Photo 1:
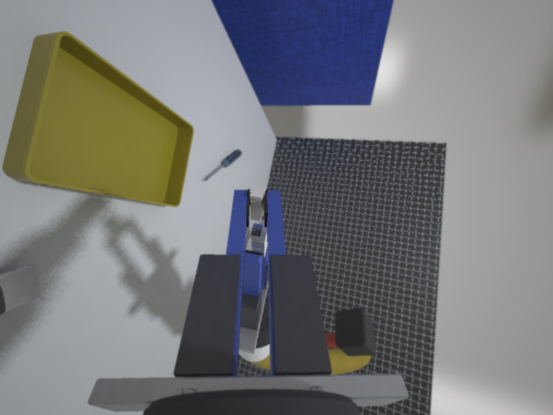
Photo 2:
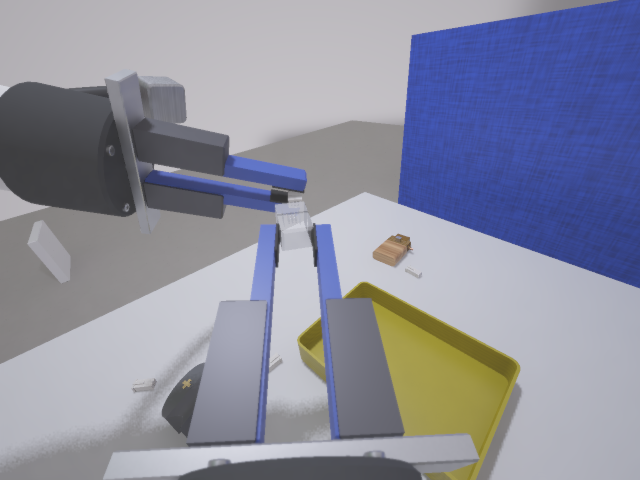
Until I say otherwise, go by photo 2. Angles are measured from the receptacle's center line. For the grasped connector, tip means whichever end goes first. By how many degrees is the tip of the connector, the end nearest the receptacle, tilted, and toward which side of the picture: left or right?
10.1° to the left

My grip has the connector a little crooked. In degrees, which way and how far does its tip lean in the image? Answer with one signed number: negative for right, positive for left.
10.1°

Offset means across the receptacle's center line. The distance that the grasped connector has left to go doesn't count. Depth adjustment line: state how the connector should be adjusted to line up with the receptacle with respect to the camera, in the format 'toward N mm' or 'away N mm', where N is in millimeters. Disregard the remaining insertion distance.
toward 1.3 mm

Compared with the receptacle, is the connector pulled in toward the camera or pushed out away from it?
Pushed out

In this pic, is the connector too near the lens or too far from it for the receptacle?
Too far

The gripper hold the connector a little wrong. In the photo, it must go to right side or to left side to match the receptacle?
Left side

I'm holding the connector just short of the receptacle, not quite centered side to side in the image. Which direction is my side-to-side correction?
Leftward.

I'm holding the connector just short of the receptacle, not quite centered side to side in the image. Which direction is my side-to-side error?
Rightward.
